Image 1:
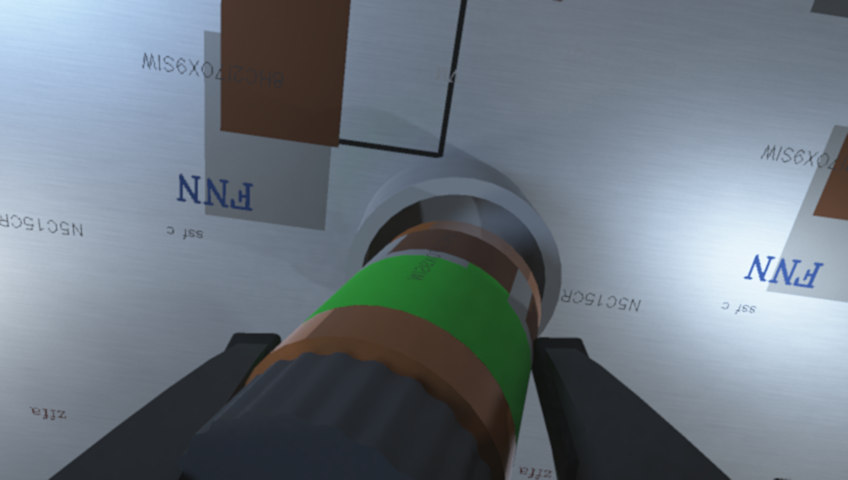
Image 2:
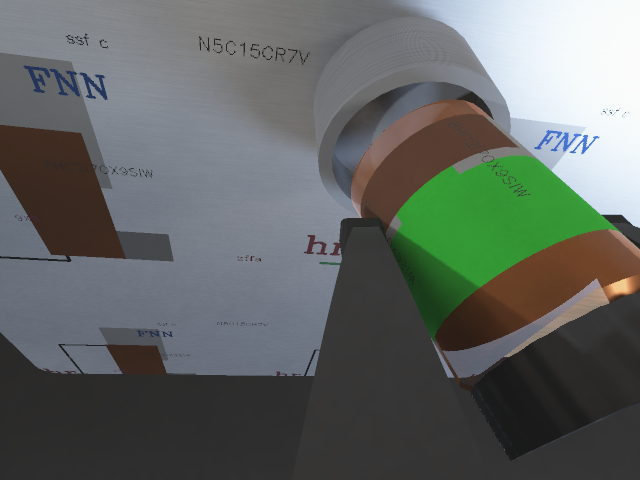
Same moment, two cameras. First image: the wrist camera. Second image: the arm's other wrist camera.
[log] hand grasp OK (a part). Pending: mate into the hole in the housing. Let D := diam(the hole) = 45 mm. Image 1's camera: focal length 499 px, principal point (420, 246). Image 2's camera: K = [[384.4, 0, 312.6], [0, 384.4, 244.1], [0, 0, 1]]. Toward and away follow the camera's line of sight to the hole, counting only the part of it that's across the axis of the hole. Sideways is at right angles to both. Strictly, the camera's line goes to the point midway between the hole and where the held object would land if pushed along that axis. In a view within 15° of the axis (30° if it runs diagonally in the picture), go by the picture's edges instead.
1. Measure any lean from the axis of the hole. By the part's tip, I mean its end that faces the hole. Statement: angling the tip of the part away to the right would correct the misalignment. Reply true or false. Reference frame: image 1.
false

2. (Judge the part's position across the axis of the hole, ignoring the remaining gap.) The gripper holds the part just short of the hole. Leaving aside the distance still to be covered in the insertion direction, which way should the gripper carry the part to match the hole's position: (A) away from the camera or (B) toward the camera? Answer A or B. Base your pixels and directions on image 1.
B

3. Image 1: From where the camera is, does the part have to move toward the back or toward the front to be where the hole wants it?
front
